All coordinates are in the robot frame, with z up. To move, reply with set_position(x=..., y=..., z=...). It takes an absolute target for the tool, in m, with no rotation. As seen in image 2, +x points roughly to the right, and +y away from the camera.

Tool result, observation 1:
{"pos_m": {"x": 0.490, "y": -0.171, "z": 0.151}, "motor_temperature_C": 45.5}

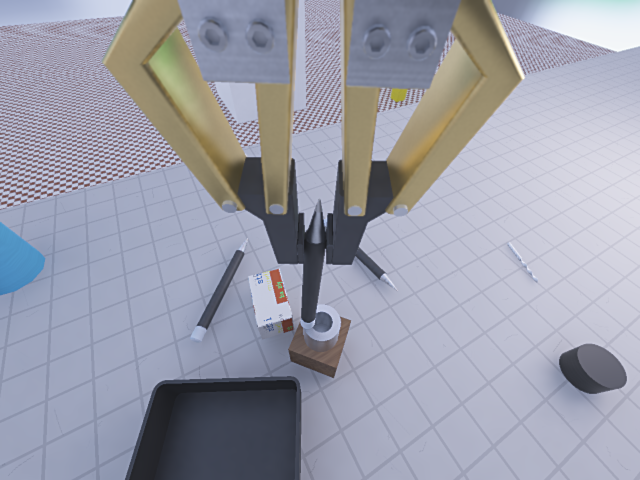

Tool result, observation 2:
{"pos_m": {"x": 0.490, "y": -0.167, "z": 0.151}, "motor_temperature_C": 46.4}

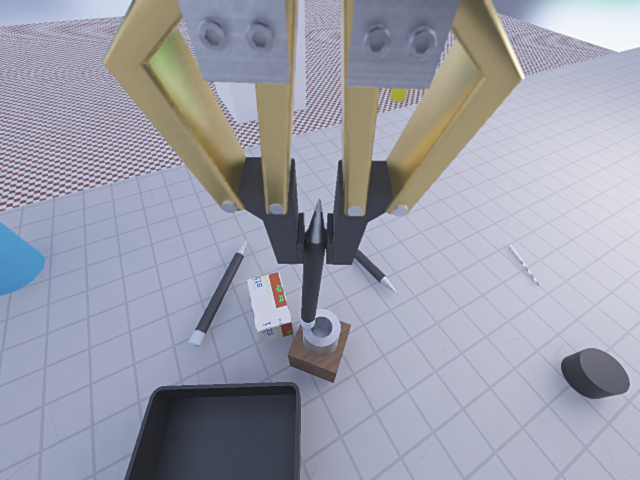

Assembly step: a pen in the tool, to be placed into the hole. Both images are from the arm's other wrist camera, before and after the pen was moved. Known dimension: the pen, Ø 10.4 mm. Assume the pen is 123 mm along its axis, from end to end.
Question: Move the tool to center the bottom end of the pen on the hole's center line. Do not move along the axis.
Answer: set_position(x=0.500, y=-0.169, z=0.151)
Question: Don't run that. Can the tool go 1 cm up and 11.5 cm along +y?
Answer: set_position(x=0.490, y=-0.052, z=0.161)
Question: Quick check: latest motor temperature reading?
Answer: 46.4 C
